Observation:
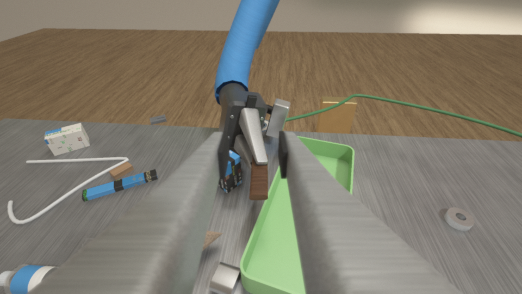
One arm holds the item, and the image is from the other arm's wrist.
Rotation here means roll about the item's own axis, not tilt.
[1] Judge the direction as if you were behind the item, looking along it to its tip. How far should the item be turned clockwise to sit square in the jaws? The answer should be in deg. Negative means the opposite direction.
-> -16

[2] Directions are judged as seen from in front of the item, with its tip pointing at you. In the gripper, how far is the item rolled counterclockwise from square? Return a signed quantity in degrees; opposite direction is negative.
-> 16

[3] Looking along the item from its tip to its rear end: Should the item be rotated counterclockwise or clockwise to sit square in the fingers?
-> clockwise
